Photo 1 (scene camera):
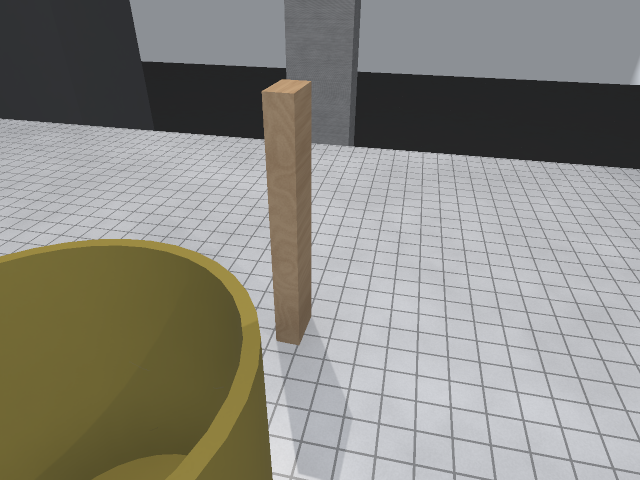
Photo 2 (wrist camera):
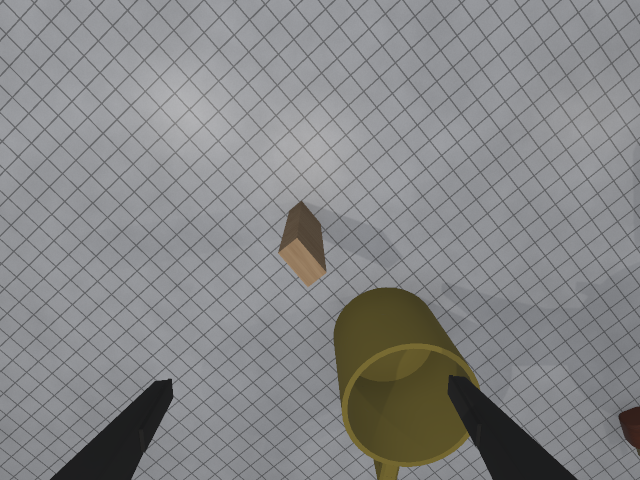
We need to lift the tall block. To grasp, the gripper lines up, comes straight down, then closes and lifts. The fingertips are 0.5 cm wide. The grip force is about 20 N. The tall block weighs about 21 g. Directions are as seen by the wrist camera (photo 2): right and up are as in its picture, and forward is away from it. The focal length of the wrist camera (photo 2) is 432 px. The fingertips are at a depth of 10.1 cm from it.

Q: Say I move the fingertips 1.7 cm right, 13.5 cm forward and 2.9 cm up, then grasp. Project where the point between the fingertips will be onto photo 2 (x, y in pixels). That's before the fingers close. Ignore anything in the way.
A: (348, 249)

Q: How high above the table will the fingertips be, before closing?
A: 10.2 cm

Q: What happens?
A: A finger hits the tall block on the way in.

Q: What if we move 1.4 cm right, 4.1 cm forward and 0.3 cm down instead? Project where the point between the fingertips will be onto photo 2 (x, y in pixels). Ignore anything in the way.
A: (355, 353)

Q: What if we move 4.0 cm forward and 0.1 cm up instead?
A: (313, 340)

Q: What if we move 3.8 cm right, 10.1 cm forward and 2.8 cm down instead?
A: (397, 371)

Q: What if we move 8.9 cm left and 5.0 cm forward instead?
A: (60, 337)

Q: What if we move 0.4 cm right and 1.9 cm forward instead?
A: (325, 362)
